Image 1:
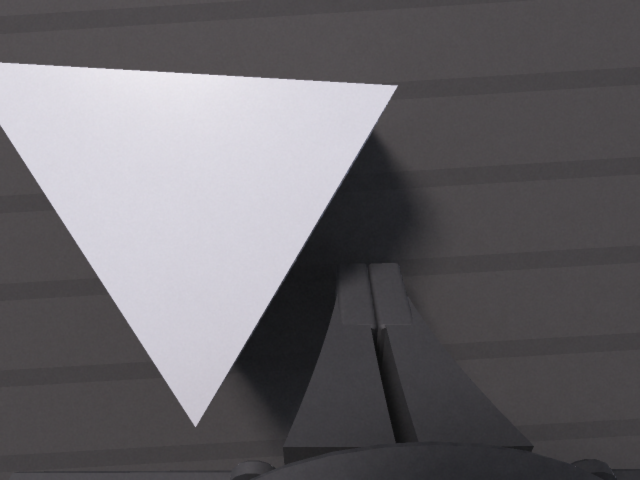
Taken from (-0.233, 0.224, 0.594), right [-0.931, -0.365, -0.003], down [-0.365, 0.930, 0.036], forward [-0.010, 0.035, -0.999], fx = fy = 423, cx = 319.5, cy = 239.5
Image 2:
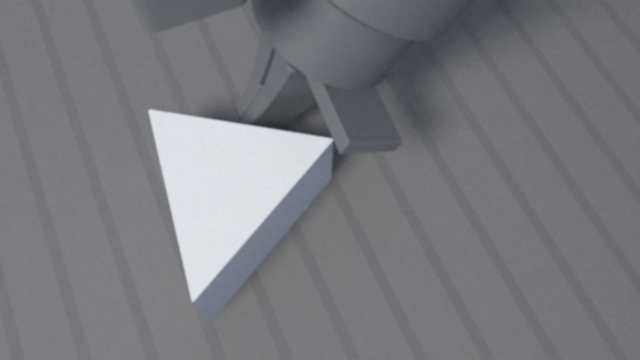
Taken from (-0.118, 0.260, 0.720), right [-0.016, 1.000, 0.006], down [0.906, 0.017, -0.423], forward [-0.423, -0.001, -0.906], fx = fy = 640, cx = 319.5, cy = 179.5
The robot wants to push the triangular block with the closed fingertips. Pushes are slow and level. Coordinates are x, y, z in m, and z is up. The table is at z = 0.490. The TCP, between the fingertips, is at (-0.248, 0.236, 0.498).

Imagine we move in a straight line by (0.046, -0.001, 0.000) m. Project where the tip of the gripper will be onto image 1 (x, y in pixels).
(177, 217)

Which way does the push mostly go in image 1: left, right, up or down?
left

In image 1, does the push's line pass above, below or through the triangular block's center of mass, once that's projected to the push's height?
Below it

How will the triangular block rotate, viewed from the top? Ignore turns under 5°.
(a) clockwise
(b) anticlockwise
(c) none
a
